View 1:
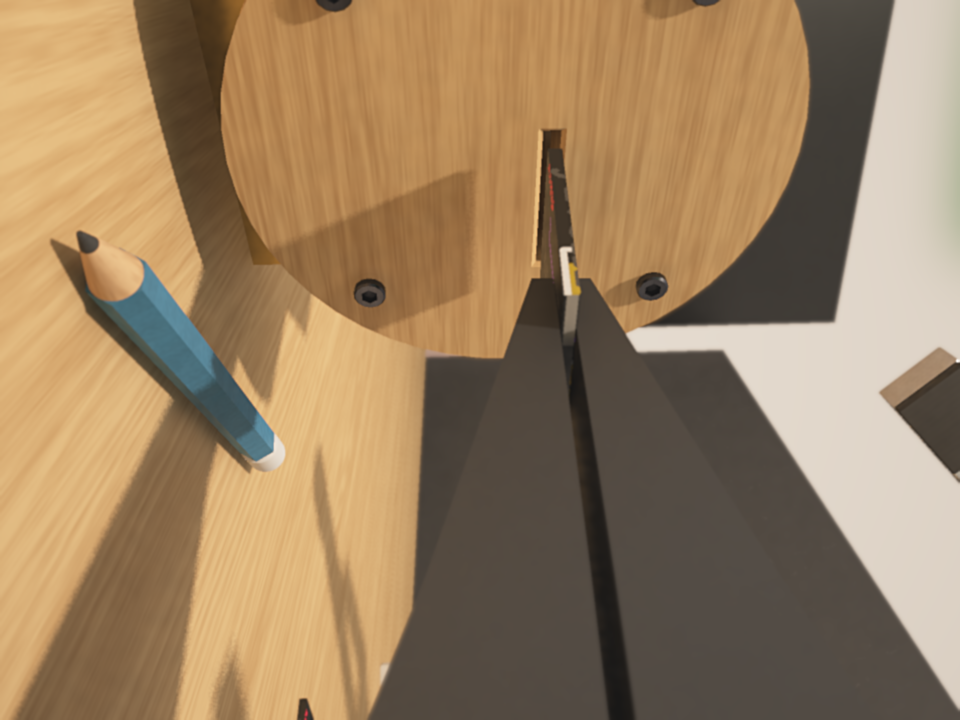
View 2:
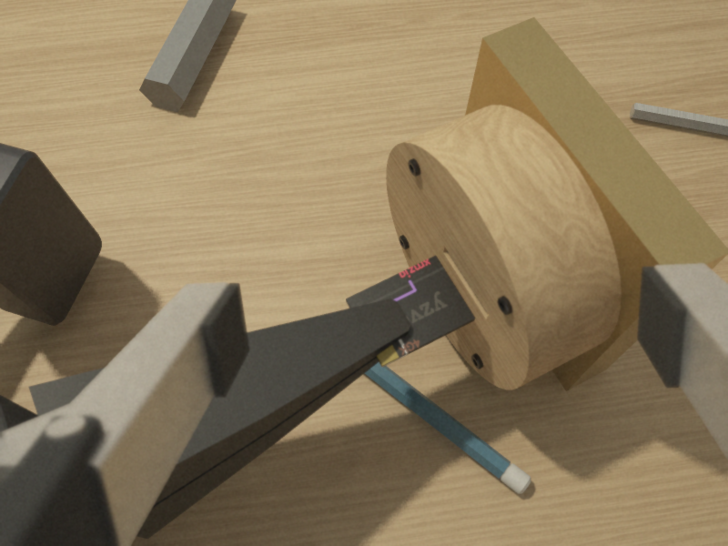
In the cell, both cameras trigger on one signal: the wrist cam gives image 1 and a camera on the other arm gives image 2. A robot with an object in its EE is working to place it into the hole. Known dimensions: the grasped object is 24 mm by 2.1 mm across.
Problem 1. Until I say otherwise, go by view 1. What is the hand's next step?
It's lined up and straight, so push it straight in.
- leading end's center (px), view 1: (550, 215)
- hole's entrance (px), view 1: (548, 202)
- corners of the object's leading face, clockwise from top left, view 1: (547, 147), (562, 147), (552, 276), (539, 276)
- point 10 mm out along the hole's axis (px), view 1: (554, 241)
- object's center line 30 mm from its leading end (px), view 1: (563, 353)
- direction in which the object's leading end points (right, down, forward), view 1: [0.00, -0.71, 0.71]
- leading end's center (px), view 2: (455, 287)
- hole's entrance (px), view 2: (465, 282)
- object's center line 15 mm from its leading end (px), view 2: (412, 308)
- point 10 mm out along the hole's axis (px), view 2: (437, 295)
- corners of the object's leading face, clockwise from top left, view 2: (436, 254), (475, 318), (474, 320), (435, 257)
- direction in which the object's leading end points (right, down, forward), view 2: [0.89, -0.43, 0.18]
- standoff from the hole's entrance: 3.6 mm
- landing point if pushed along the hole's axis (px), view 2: (465, 282)
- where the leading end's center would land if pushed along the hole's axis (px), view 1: (548, 202)
